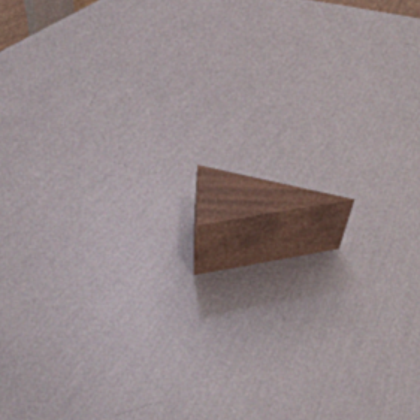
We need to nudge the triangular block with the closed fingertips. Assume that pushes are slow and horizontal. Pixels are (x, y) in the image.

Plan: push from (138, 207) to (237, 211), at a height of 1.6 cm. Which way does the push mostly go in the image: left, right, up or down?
right

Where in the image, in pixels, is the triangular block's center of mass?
(245, 220)

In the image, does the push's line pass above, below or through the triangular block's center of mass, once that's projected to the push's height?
Through it

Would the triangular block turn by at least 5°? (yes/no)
no
